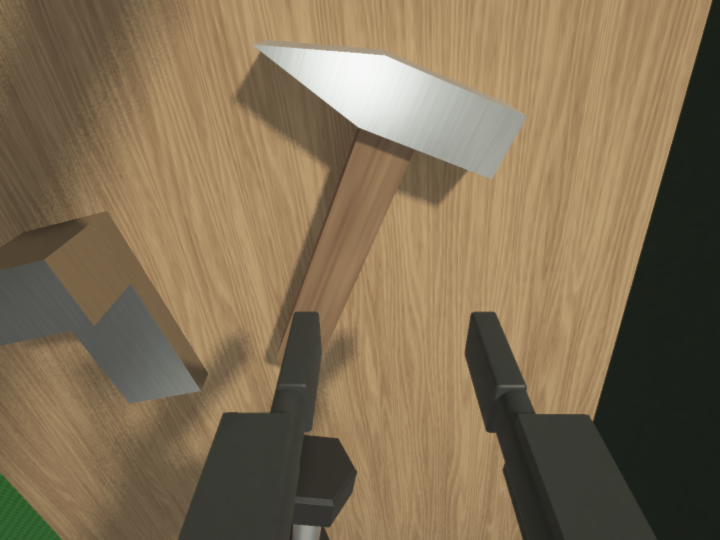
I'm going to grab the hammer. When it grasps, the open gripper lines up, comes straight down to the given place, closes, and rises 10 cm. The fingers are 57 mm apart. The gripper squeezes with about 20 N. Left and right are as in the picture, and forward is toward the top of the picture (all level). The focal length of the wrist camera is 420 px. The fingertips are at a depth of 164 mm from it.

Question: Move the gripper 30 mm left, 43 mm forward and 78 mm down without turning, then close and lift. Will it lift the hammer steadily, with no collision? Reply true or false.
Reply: false

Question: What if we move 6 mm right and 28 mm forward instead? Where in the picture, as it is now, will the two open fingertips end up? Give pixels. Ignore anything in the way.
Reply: (332, 274) and (493, 273)

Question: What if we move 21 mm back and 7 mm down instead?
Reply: (324, 359) and (457, 360)

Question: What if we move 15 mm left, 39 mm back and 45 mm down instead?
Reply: (304, 334) and (411, 335)

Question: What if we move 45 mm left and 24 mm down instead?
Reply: (224, 297) and (353, 297)
